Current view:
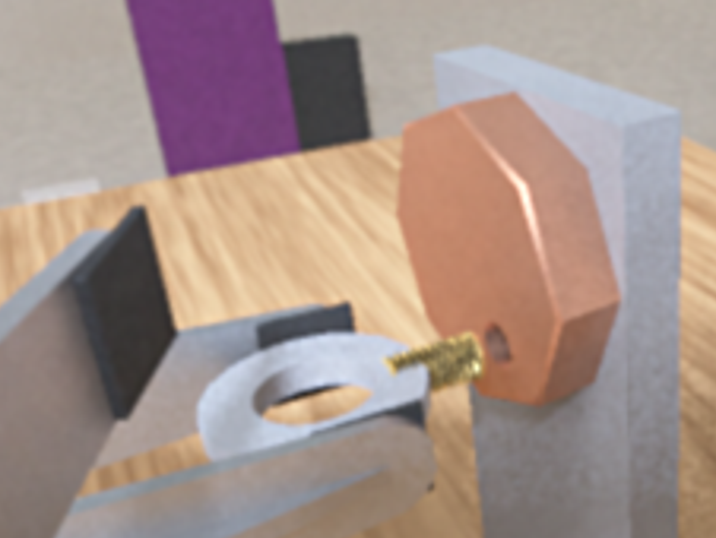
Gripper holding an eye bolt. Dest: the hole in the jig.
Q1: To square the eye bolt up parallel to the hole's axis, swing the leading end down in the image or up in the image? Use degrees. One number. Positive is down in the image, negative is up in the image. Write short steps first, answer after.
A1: Leading end at [476, 355]
50 mm back along its center line: [204, 438]
If it were straight, that would be at [213, 455]
The difference has a component of 20.0 px up in the image
At about 5.92 px/mm, that's 20.0 / 5.92 = 3.4 mm
Its tail end leans asin(3.4 / 50) = 4° that way, so its leading end points down in the image
Final answer: -4
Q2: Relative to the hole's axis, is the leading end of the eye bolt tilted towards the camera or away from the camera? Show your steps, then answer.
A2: If it were straight, the eye bolt would be seen about 67° from end-on
It's seen about 73° from end-on
Its tail end leans 73 - 67 = 6° away from the camera, so its leading end points towards the camera
Final answer: Towards
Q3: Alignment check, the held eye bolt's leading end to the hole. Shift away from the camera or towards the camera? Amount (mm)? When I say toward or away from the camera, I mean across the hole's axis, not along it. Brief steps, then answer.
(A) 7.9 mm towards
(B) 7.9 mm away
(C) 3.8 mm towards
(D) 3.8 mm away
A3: Leading end at [476, 355], hole at [497, 345]
Gap along the axis ≈ 8.6 mm
Pushed straight in, it lands at [513, 340]
Its miss has a component of 16.6 px towards the camera
Scale that way ≈ 2.1 px/mm
Offset = 16.6 / 2.1 = 7.9 mm
Final answer: B
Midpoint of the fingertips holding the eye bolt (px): [389, 388]
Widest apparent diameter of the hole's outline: 50 px
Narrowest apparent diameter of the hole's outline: 21 px
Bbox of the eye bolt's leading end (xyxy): [466, 331, 486, 378]
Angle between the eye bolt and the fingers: 0°
